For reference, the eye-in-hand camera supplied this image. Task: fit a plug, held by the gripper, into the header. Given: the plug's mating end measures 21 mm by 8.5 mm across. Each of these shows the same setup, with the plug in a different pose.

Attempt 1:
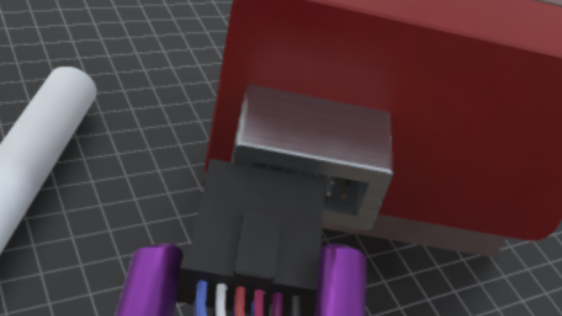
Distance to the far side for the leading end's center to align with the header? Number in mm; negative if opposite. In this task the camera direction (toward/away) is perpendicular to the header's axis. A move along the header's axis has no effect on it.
0.5
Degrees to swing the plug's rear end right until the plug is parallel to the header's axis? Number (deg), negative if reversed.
0
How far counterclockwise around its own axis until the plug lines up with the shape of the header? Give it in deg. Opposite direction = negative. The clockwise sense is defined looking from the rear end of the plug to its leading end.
1
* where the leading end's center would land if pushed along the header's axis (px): (264, 183)

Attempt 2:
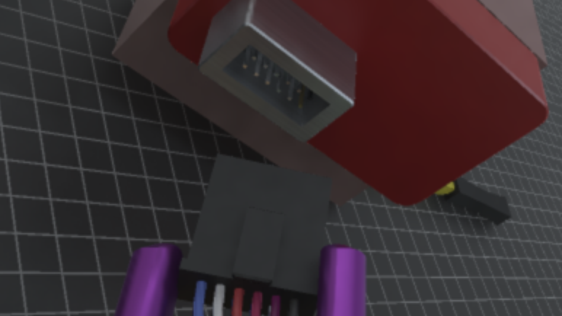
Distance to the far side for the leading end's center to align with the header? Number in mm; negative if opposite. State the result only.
-1.1
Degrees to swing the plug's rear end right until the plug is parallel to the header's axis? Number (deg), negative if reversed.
2
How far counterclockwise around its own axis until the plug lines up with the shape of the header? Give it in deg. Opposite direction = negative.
-30
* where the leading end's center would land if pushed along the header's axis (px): (285, 93)

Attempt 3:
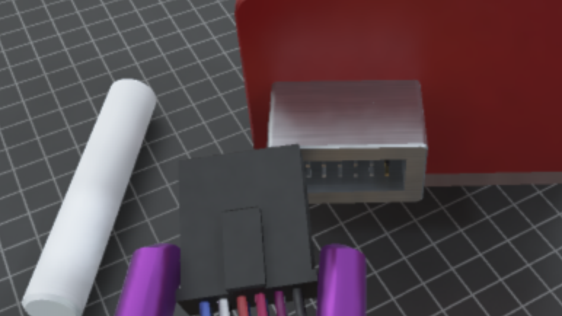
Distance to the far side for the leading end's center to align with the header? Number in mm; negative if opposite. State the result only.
5.5
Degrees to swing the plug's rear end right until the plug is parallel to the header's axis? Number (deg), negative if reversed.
-7
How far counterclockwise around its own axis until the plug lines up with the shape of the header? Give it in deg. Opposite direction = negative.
-5
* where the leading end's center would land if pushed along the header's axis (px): (244, 153)

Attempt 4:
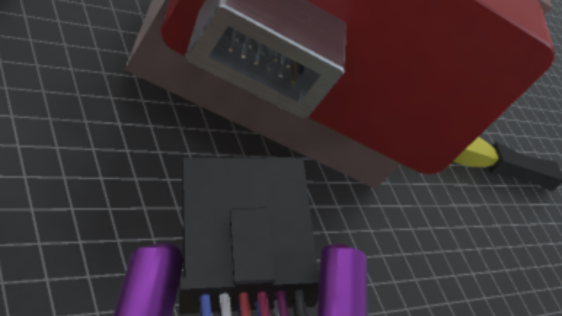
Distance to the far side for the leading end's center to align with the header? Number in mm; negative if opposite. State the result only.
-2.3
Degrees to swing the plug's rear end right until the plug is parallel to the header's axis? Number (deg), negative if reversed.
-12
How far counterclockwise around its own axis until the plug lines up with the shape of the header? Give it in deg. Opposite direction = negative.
-22
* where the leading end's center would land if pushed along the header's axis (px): (259, 73)

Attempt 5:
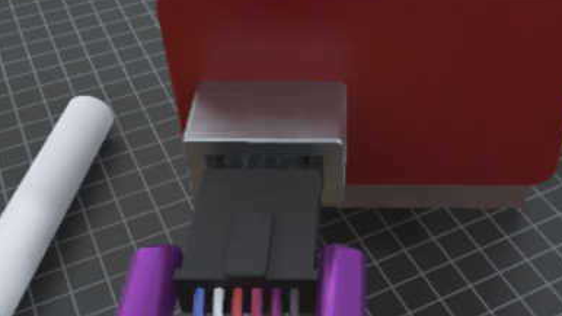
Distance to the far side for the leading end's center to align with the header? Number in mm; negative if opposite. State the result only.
0.0
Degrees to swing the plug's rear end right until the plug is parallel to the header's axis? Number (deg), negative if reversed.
0
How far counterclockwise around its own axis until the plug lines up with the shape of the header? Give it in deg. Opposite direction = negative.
0
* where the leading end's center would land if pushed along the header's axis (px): (265, 173)

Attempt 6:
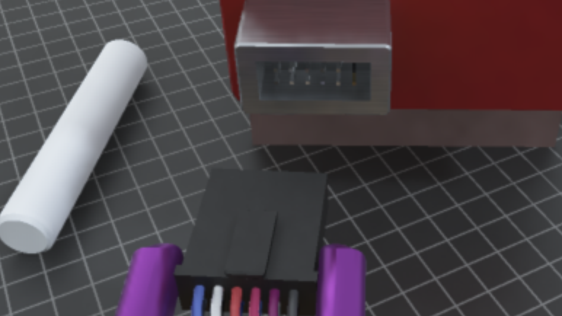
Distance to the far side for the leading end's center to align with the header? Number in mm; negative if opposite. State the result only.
-13.0
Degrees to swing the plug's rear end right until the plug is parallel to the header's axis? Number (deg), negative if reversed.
3
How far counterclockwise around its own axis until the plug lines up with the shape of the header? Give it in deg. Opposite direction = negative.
0
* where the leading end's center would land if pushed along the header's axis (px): (279, 129)
